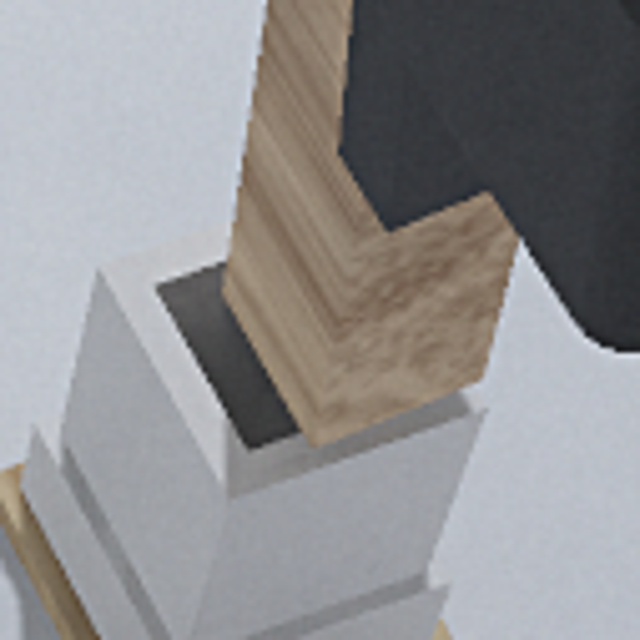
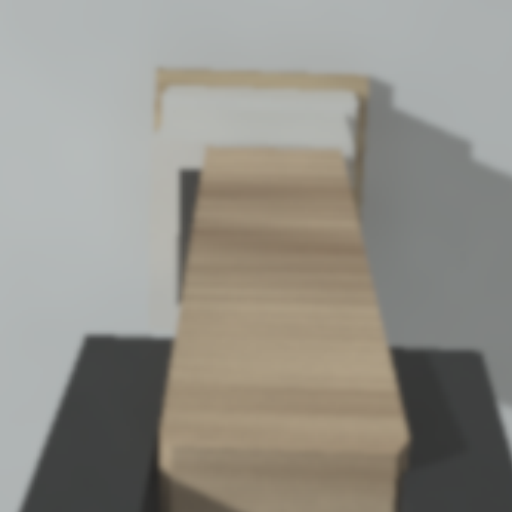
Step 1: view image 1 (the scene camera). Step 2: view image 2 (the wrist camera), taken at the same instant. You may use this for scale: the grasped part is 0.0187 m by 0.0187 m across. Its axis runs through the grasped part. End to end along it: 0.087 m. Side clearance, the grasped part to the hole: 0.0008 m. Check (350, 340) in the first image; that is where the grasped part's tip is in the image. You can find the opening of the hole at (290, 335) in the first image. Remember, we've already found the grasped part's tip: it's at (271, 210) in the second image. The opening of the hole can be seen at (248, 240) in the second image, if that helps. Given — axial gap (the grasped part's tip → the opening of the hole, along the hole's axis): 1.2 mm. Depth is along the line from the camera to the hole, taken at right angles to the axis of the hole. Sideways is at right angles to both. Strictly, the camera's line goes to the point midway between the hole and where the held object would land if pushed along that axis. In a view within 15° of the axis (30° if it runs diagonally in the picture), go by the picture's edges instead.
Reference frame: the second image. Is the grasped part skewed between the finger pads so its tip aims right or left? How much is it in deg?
Left, 2 degrees
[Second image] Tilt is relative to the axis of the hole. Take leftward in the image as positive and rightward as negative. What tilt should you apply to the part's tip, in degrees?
-2°
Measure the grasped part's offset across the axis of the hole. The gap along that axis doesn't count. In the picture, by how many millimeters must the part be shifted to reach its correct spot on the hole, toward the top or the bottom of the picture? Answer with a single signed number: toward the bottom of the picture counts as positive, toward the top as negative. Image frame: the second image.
+5 mm
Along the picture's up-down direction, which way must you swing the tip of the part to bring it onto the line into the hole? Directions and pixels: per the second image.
Downward
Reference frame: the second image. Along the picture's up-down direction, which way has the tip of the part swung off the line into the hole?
Upward
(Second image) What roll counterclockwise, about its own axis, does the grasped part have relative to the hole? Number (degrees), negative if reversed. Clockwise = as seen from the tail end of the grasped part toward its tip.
0
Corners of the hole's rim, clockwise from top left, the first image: (152, 285), (331, 223), (430, 387), (247, 452)
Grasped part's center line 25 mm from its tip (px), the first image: (375, 219)
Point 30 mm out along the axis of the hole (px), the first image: (339, 173)
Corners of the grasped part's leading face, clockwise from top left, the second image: (212, 150), (334, 153), (328, 267), (210, 264)
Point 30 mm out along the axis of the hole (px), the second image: (239, 298)
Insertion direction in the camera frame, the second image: [0.09, -0.24, 0.97]
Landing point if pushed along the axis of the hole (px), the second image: (271, 208)
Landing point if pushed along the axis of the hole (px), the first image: (348, 346)
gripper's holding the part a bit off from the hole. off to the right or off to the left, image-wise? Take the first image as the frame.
to the right
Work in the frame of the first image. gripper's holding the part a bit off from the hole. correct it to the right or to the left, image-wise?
to the left
